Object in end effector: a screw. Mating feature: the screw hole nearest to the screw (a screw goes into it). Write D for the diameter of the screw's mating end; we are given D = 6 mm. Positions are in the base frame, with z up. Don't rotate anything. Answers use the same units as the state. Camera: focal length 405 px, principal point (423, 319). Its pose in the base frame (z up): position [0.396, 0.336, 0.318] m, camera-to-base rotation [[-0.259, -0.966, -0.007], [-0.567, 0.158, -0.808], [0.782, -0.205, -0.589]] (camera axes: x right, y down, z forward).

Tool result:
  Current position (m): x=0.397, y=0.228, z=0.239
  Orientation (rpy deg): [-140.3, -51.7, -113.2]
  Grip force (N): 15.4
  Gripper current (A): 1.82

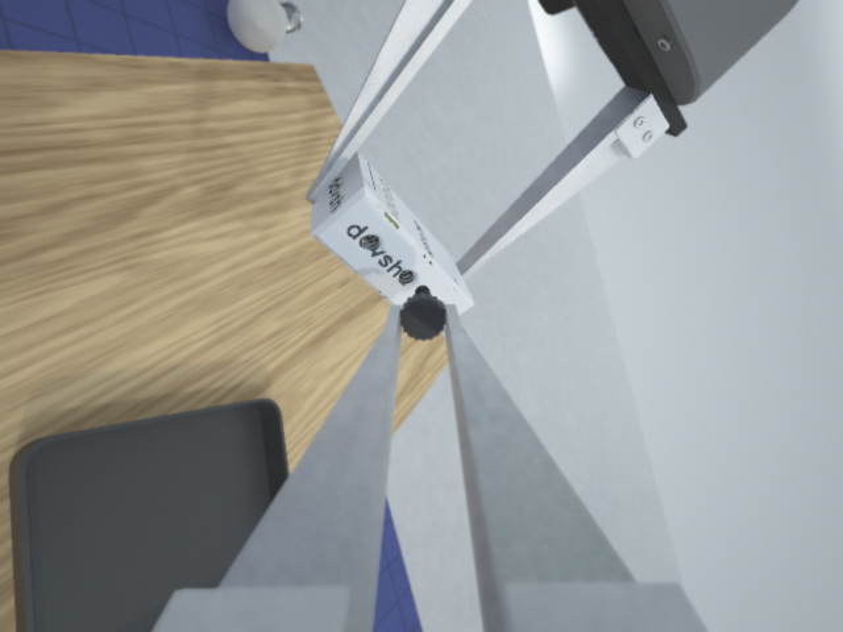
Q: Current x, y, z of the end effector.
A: x=0.397, y=0.228, z=0.239
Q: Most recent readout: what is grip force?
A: 15.4 N
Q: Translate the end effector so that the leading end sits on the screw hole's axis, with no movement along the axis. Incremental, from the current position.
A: x=0.002, y=0.004, z=-0.002
